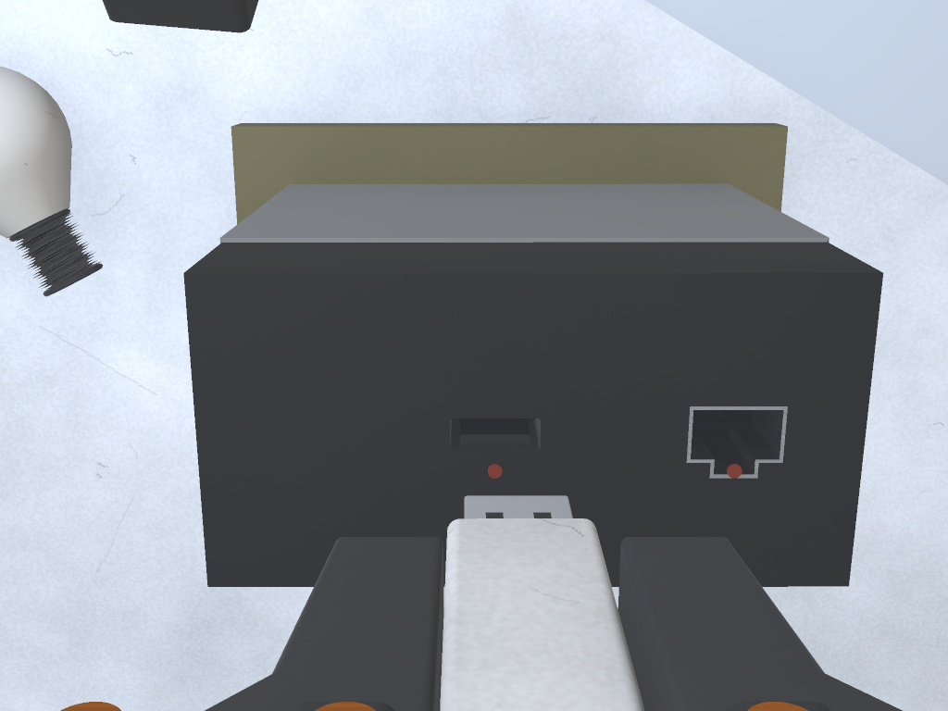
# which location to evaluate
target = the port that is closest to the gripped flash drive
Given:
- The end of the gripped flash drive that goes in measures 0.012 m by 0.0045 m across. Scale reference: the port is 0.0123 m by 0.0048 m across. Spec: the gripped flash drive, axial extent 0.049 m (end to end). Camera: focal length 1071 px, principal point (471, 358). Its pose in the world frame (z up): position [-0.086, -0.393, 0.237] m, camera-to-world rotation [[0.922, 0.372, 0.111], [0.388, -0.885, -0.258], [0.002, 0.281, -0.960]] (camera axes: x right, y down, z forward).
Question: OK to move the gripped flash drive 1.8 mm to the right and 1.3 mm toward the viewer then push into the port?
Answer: Not yet. That move goes the wrong way. Move the gripped flash drive 1.8 mm to the left and 1.3 mm toward the viewer. Then slide it straight in.
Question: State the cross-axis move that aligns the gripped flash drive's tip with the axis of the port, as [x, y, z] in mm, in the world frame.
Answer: [-2.2, 0.3, 0.0]
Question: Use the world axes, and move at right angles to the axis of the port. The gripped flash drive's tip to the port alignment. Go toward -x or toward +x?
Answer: -x
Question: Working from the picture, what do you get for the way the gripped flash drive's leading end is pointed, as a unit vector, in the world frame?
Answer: [0.00, 0.00, -1.00]
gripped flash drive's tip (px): (516, 512)
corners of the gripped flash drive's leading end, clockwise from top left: (464, 495), (568, 494), (567, 530), (464, 530)
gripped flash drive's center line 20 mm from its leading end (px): (525, 598)
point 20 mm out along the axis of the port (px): (499, 494)
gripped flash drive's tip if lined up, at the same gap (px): (499, 504)
